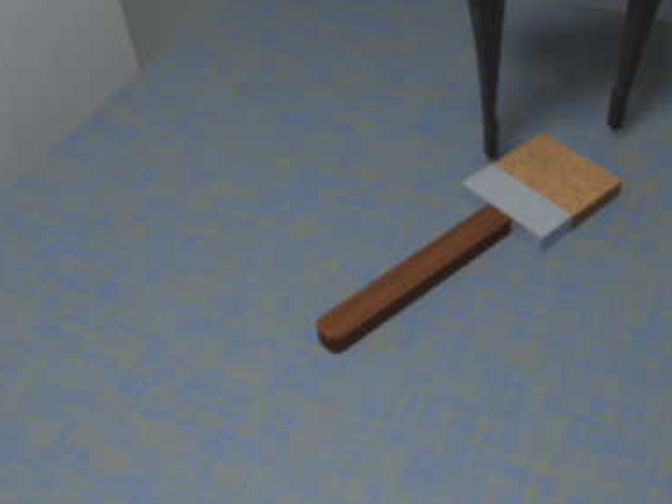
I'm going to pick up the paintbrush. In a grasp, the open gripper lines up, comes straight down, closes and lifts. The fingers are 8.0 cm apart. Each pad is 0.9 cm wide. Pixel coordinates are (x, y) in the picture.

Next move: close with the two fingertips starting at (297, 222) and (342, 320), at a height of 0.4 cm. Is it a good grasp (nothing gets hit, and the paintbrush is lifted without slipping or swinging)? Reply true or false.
false
